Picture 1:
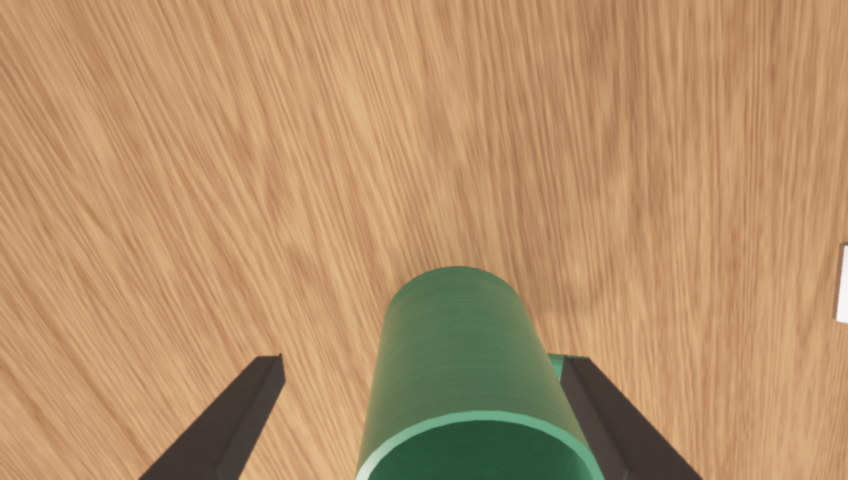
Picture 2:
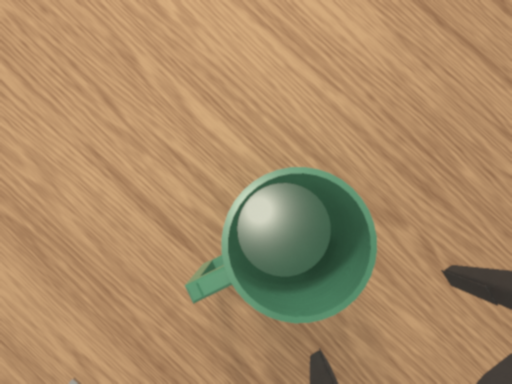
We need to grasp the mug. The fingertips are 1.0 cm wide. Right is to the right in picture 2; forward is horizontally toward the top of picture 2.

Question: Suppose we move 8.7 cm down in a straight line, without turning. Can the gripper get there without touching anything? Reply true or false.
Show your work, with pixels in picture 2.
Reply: Path of the gripper's tip: (385, 316) to (343, 279)
Height above the table: 10.2 cm to 1.6 cm
Nothing is in the way.
Answer: true
